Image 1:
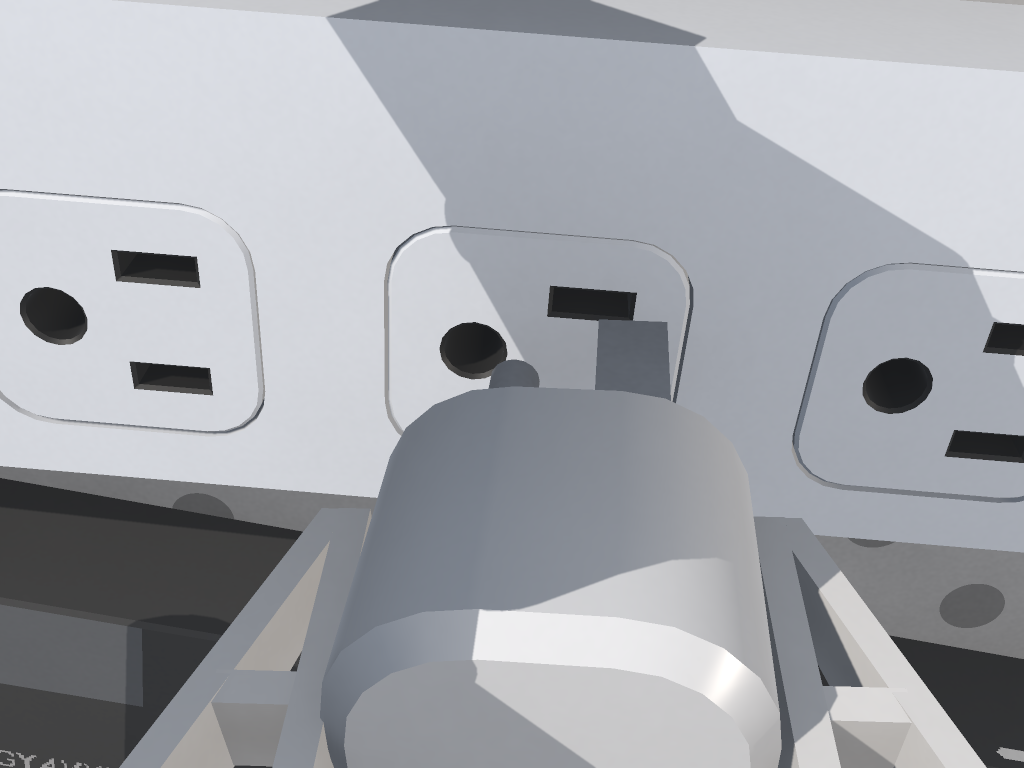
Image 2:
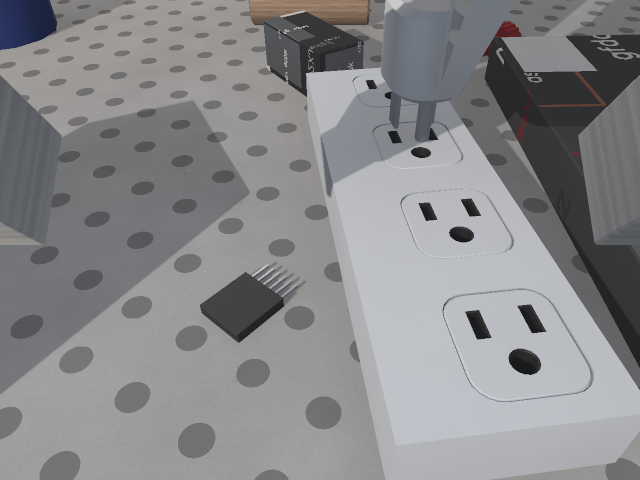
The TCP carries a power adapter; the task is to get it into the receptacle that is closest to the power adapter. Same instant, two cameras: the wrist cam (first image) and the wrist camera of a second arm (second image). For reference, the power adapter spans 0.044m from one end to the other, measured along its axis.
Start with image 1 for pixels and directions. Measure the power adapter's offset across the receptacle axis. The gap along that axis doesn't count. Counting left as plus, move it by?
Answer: 4.3 mm
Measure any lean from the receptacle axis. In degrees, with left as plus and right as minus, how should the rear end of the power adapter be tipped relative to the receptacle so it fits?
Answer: -2°
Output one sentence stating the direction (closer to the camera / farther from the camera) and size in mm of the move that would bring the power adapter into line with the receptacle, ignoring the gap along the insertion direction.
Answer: Move it 0.8 mm closer to the camera.
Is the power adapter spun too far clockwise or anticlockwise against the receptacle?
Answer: anticlockwise
